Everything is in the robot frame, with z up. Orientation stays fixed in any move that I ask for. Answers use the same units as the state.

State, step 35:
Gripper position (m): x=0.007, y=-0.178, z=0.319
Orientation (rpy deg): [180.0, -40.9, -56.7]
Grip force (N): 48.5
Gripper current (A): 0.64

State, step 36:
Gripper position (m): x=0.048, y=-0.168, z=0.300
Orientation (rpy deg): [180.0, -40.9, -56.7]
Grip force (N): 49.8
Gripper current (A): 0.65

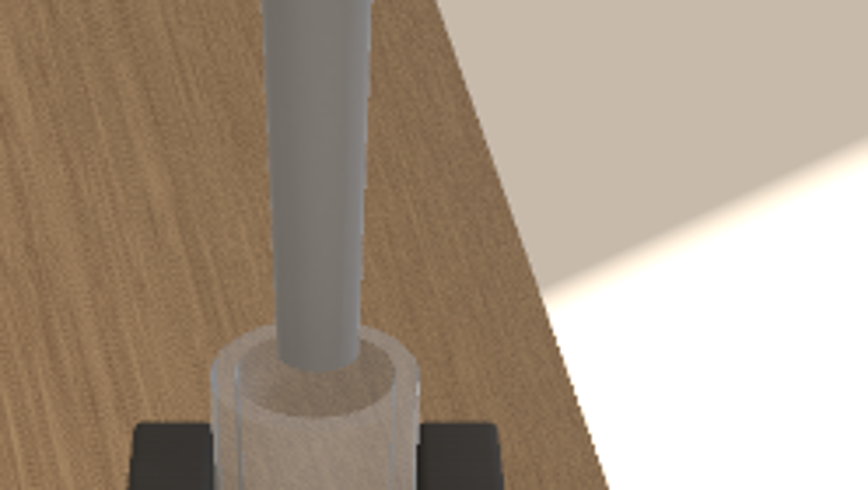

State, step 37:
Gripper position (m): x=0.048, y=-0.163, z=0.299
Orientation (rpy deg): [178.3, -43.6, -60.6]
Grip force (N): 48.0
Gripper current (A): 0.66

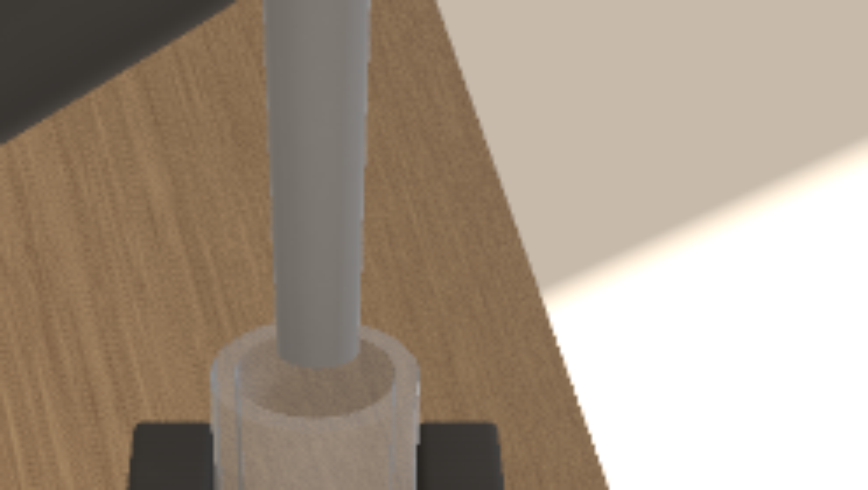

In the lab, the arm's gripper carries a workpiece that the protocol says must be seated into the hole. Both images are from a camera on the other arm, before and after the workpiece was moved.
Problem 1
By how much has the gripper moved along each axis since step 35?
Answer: x=0.041, y=0.015, z=-0.020

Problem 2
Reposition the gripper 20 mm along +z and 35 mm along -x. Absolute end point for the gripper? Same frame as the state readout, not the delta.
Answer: x=0.013, y=-0.163, z=0.319
